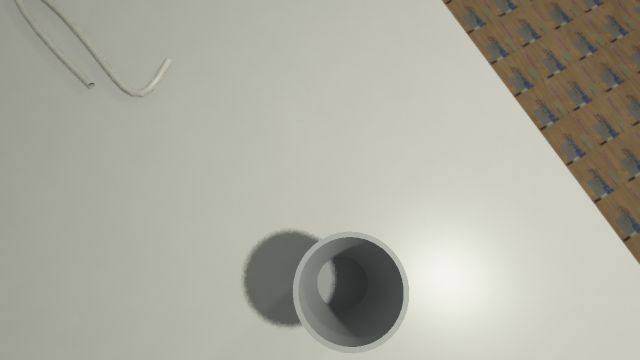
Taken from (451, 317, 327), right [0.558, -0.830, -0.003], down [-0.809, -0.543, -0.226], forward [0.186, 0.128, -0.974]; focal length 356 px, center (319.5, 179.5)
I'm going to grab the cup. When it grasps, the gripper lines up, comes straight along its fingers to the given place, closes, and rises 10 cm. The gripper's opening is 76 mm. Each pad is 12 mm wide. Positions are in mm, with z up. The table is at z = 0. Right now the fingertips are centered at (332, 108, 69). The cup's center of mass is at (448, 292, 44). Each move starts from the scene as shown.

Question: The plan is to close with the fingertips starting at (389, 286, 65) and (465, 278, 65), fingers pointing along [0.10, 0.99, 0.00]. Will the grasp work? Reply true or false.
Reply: false

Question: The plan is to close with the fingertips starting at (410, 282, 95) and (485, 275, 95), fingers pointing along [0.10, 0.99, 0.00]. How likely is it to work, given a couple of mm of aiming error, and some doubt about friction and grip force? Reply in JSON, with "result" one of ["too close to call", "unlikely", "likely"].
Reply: {"result": "too close to call"}
